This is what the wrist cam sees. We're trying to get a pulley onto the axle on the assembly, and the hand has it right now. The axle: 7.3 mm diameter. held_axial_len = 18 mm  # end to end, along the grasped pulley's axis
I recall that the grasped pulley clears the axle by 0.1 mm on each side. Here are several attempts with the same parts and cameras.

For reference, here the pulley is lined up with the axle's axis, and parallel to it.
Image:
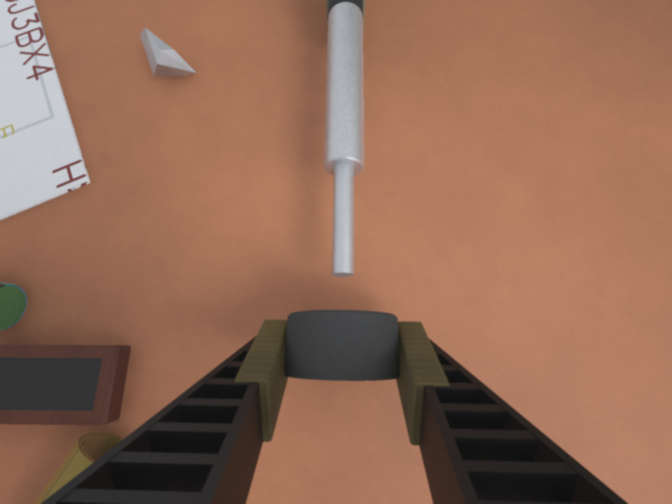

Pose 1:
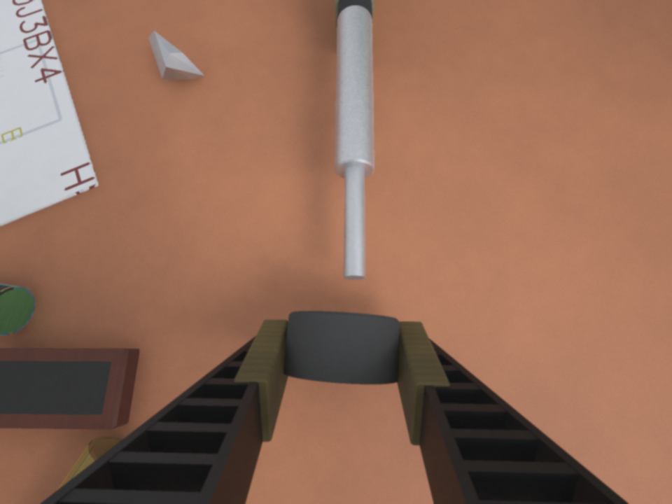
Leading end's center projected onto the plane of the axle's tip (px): (344, 277)
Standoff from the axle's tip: 13 mm

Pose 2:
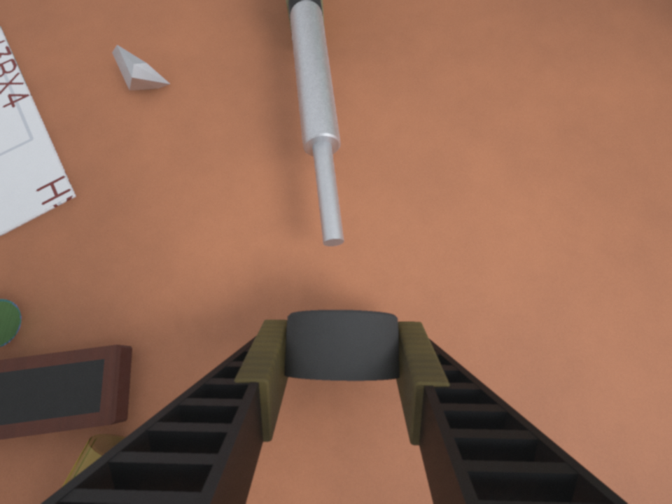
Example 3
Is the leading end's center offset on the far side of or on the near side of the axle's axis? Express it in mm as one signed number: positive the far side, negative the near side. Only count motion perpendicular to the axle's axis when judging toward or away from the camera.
0
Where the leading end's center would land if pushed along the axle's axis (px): (333, 242)
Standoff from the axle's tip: 25 mm

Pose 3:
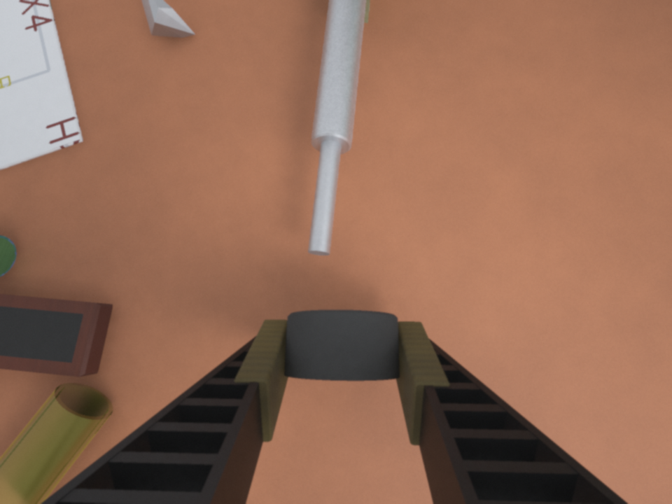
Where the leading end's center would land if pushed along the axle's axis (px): (348, 256)
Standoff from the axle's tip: 20 mm

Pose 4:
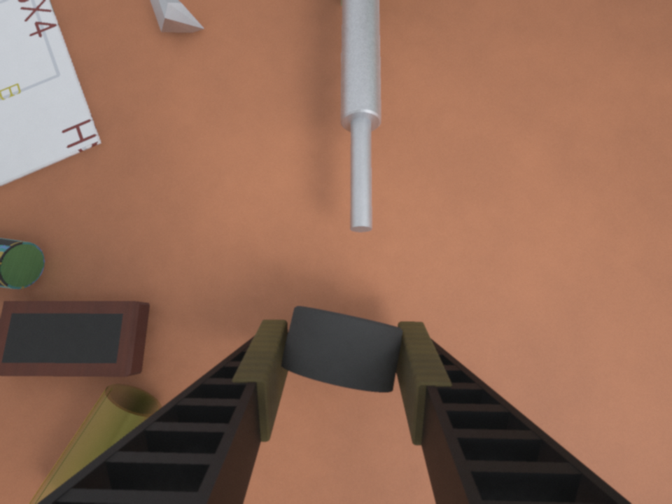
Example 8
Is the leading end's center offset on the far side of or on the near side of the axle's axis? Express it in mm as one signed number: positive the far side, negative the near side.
1
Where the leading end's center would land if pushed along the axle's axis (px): (348, 230)
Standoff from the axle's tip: 29 mm

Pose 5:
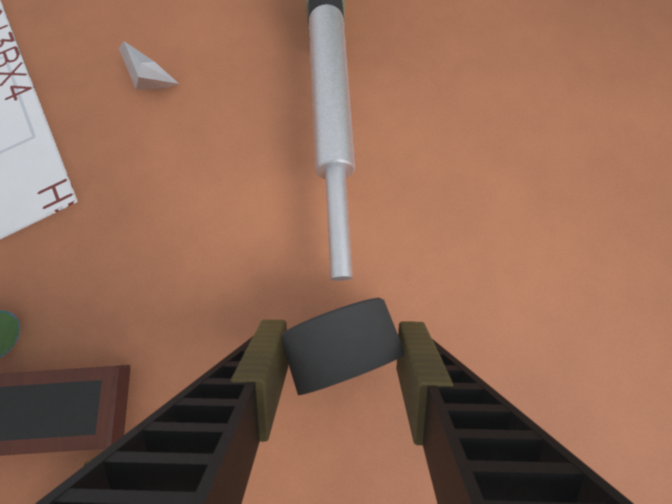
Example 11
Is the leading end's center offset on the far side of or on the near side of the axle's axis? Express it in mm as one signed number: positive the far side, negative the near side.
1
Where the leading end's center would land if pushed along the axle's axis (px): (330, 279)
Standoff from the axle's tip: 12 mm

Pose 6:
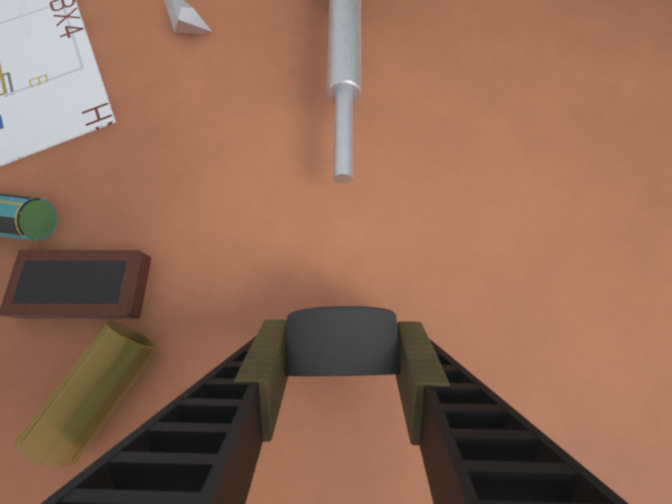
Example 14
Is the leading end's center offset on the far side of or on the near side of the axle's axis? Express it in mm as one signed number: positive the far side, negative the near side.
-2
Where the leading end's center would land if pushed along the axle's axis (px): (342, 175)
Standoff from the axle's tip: 51 mm

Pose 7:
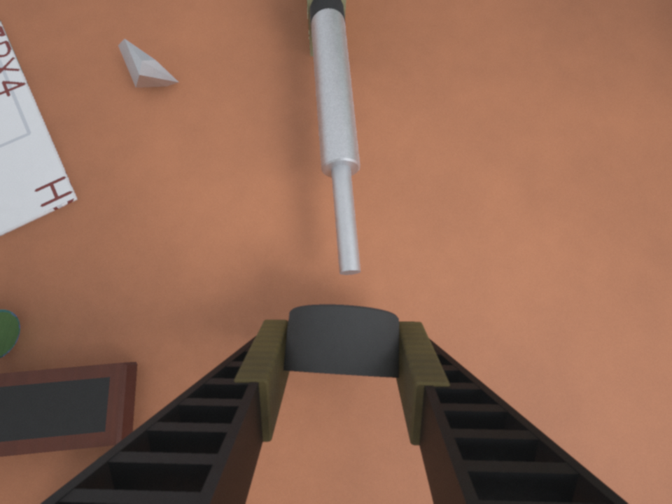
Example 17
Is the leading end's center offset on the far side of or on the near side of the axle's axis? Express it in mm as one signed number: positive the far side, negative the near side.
-3
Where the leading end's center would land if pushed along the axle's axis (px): (340, 271)
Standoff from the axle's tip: 14 mm
